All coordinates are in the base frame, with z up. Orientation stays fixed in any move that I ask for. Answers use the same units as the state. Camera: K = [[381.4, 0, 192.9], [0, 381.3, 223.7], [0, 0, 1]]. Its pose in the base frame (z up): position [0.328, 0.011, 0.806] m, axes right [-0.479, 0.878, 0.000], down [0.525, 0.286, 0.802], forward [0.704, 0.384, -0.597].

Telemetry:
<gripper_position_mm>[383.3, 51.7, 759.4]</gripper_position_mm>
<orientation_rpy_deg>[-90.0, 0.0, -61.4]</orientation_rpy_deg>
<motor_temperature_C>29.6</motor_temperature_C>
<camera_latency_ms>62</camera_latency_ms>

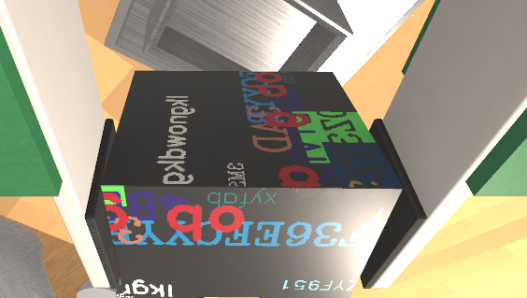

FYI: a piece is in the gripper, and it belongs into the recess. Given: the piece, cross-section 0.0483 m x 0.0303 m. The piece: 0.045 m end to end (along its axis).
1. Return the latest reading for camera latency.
62 ms

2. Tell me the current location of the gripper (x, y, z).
[383.3, 51.7, 759.4]

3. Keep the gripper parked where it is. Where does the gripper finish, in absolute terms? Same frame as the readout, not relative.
[383.3, 51.7, 759.4]

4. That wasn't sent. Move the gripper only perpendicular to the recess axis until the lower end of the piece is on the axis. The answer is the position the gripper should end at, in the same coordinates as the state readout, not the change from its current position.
[376.3, 55.7, 759.4]
